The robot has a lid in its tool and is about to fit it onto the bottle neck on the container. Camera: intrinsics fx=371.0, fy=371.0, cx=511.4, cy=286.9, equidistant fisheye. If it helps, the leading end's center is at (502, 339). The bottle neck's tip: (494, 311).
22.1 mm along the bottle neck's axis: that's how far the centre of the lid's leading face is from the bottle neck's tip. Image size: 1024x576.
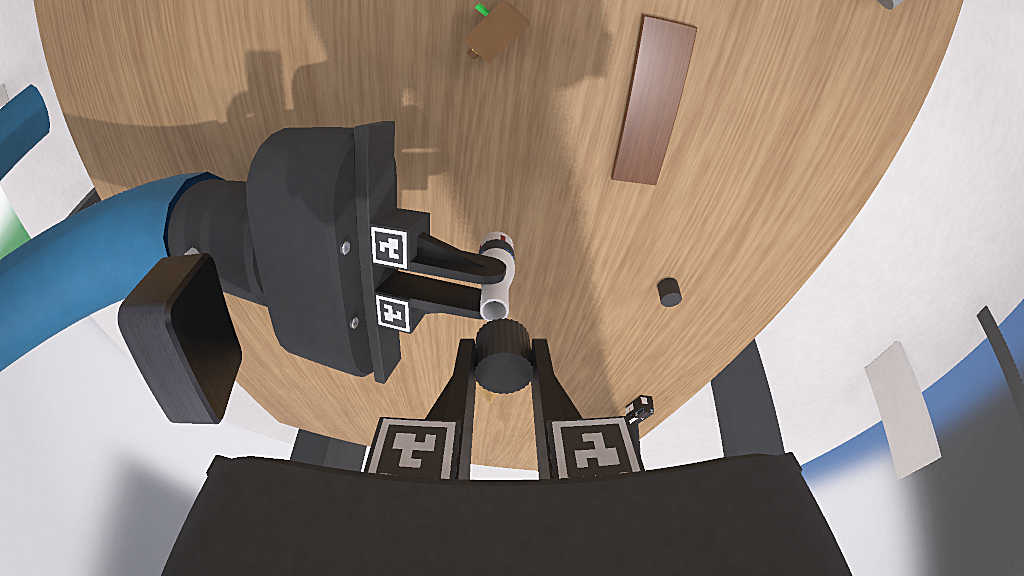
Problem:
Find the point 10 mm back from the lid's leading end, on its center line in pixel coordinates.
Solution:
(503, 362)

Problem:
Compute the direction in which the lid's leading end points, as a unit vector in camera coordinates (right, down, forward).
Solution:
[-0.05, -0.53, 0.85]

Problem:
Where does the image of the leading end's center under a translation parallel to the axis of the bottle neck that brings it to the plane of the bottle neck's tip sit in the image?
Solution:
(502, 301)

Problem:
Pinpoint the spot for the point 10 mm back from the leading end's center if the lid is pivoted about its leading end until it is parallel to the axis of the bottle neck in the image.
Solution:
(502, 361)

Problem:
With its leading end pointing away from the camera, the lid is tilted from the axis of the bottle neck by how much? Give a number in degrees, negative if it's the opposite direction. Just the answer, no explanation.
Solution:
-2

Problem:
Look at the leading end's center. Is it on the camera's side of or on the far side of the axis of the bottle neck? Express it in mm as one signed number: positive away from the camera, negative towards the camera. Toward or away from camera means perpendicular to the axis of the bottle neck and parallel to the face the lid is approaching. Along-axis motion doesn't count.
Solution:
-4

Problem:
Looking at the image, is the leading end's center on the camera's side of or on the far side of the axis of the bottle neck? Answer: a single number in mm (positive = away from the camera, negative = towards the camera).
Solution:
-4

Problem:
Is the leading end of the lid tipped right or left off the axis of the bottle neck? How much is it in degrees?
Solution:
2 degrees left

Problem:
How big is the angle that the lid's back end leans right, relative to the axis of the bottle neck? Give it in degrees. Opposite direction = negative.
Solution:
2
